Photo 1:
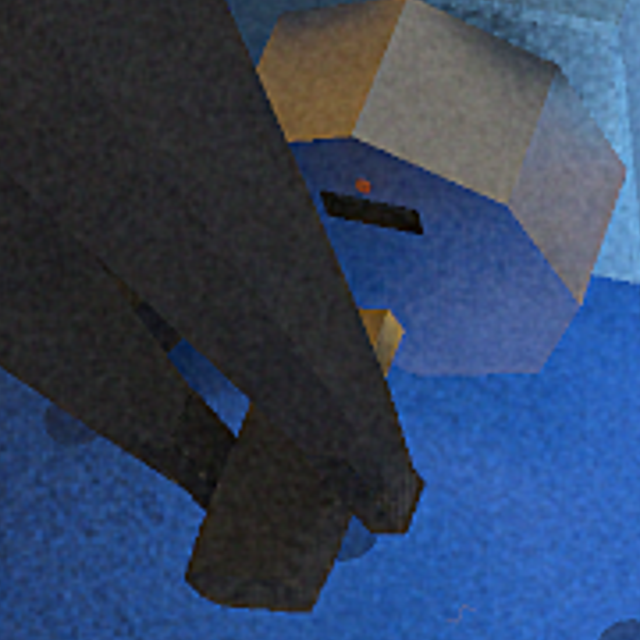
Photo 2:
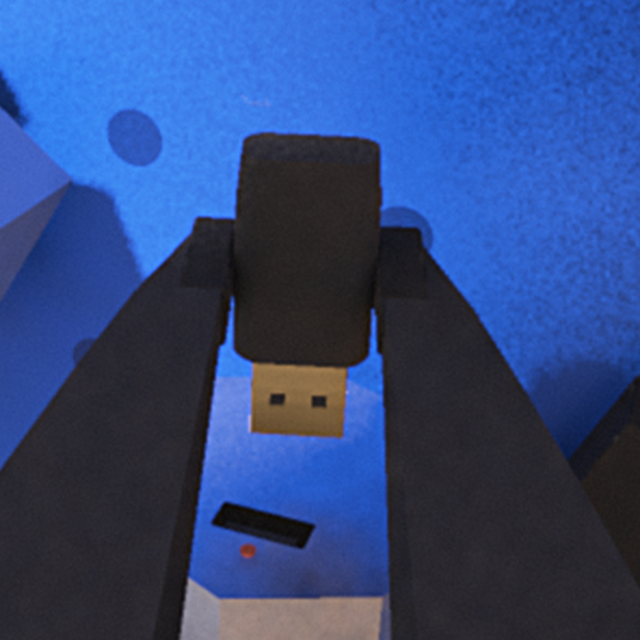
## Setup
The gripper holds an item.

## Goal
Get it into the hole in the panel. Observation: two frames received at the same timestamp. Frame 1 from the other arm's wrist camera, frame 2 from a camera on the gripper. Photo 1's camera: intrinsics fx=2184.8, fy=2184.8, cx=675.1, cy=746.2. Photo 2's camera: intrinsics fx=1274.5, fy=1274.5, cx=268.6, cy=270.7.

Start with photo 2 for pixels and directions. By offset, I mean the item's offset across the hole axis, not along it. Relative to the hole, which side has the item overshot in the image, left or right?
Right

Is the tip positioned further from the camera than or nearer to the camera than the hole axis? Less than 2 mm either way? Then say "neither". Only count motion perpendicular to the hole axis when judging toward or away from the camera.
Further

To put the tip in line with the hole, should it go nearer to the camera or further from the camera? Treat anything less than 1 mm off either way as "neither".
Nearer

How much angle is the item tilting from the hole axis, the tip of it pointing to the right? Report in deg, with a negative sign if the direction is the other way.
0

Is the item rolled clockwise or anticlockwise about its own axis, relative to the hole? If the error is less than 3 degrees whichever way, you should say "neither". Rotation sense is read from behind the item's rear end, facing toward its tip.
Anticlockwise

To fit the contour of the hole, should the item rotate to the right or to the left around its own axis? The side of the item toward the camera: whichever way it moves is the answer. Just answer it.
Left

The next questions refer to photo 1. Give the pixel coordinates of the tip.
(356,317)

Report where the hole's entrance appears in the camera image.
(371,212)

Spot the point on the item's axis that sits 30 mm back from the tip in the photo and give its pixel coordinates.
(274,525)

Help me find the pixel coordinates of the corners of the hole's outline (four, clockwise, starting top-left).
(318,189), (417,209), (424,235), (326,215)

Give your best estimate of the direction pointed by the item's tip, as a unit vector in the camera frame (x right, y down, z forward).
[0.27, -0.89, 0.36]

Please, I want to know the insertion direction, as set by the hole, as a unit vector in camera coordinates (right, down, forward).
[0.27, -0.89, 0.36]

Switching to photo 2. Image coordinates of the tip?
(296,426)

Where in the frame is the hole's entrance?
(262,524)

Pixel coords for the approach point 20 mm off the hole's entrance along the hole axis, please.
(267,394)

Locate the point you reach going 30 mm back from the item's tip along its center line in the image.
(307,220)

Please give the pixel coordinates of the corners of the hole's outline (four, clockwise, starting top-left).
(224,500), (316,524), (303,550), (208,524)

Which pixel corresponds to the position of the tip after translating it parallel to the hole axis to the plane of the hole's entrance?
(293,481)

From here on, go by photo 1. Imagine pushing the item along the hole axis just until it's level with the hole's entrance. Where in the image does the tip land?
(379,259)

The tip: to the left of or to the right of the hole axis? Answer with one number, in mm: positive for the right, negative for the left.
2.9
